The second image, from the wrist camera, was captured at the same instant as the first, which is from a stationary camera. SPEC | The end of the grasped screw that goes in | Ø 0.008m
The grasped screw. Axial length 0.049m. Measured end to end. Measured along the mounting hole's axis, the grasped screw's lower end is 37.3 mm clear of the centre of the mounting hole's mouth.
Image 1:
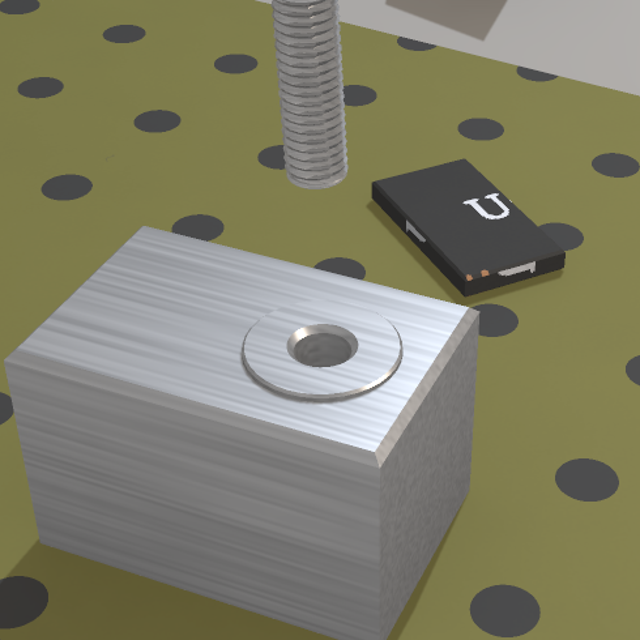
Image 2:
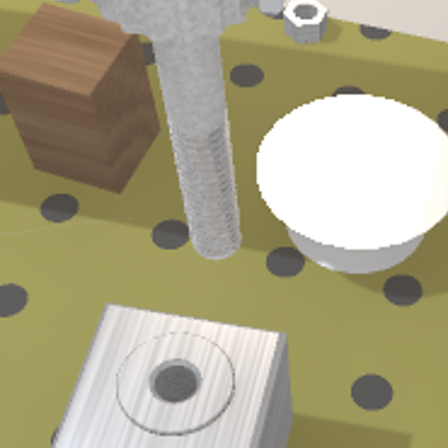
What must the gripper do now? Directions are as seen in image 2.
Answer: Swing the grasped screw's tail end 2.1 deg further from the camera, pivoting on its lower end. Shift the grasped screw 13.3 mm to the left. Then guide it straight in.
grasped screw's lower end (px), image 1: (316, 174)
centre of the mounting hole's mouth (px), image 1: (322, 345)
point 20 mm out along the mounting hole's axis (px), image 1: (319, 232)
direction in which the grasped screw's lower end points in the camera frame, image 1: [0.01, 0.77, 0.64]
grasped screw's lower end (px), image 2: (216, 241)
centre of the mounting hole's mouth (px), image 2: (175, 381)
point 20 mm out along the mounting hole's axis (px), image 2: (155, 322)
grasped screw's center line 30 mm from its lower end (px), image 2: (191, 78)
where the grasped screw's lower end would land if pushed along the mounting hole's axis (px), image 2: (239, 367)
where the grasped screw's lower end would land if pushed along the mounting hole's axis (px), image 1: (323, 401)
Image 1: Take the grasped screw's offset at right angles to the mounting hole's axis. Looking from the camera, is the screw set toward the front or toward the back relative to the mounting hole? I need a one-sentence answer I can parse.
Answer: It is set toward the front.
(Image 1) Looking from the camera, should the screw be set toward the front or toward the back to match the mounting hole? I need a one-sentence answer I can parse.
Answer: It should be set toward the back.
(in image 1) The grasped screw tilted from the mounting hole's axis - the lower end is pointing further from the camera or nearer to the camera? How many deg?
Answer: further, 0.9 deg
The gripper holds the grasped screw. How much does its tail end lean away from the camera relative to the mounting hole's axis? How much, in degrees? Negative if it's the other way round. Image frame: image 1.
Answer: -0.9
